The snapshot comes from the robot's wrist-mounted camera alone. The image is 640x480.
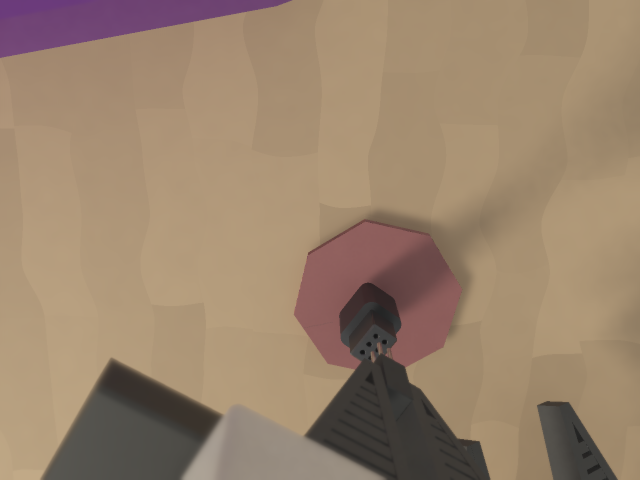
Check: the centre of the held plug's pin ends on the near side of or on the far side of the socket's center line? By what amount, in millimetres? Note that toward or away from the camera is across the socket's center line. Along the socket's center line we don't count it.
near side, 1.3 mm

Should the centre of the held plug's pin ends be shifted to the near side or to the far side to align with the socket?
far side

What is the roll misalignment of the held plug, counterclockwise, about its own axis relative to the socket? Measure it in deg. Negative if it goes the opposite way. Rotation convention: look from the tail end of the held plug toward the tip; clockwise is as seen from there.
+4

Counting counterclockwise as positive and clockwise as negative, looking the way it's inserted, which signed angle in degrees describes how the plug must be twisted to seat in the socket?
-4°
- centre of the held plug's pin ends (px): (377, 355)
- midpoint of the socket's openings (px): (373, 347)
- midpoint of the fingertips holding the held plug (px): (383, 386)
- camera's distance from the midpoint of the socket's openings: 14.8 cm
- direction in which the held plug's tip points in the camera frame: [0.00, -0.33, 0.94]
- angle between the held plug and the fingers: 0°
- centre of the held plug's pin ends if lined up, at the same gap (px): (376, 361)
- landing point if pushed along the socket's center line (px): (375, 342)
